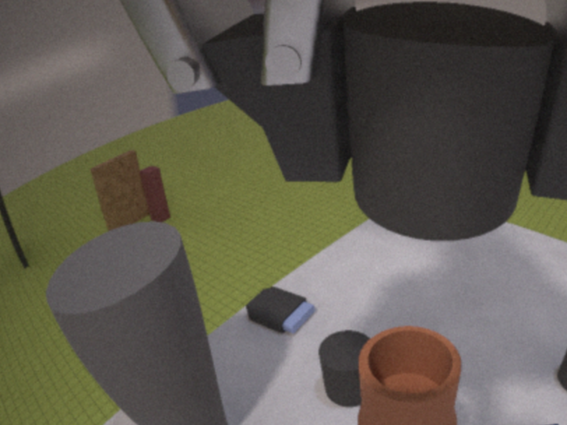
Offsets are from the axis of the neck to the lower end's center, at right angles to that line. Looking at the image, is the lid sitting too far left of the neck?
No

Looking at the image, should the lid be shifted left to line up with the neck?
Yes

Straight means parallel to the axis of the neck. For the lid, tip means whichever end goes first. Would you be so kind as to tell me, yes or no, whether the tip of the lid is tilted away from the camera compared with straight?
Yes

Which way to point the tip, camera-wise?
Toward the camera.

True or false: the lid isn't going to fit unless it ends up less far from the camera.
True
